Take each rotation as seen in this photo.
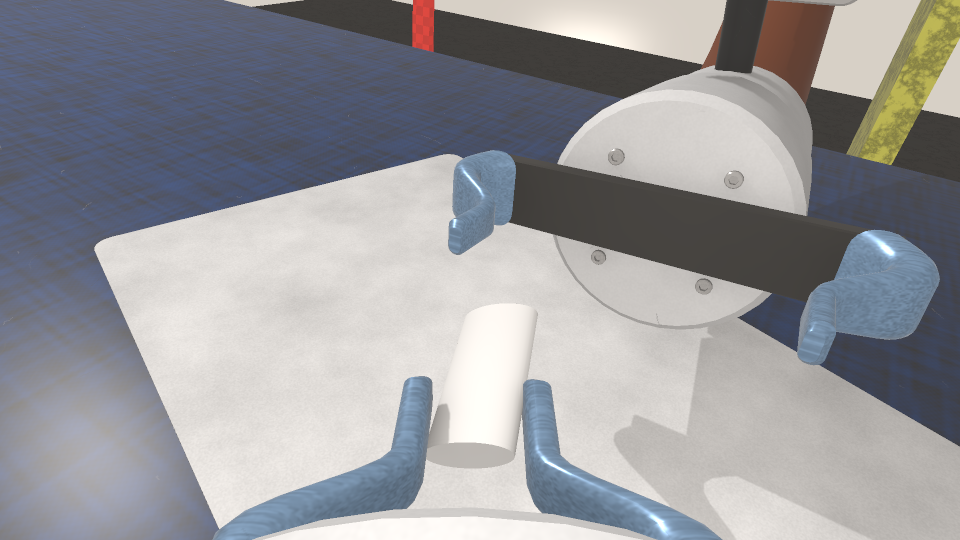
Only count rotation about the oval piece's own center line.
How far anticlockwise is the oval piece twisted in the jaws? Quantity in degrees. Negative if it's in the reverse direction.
20
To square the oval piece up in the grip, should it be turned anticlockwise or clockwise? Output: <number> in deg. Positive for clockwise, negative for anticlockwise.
20
